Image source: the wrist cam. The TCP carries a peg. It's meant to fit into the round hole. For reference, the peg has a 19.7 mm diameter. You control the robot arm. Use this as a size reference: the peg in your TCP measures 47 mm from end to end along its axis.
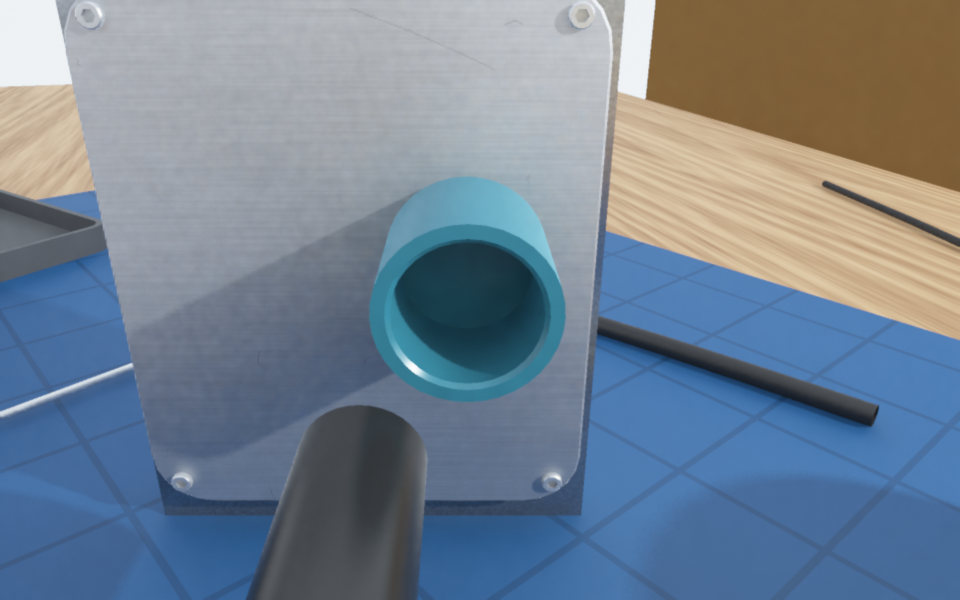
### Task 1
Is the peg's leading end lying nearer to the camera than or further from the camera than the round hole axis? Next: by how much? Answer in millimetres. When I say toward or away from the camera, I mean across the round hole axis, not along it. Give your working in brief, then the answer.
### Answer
Tip at (362, 460), round hole at (467, 318)
Gap along the axis ≈ 3.8 mm
Pushed straight in, it lands at (365, 445)
Its miss has a component of 137.3 px further from the camera
Scale that way ≈ 5.72 px/mm
Offset = 137.3 / 5.72 = 24.0 mm
Answer: 24.0 mm further
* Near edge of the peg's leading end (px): (367, 405)
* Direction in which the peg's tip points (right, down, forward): [0.00, -0.41, 0.91]
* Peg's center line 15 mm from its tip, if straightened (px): (349, 528)
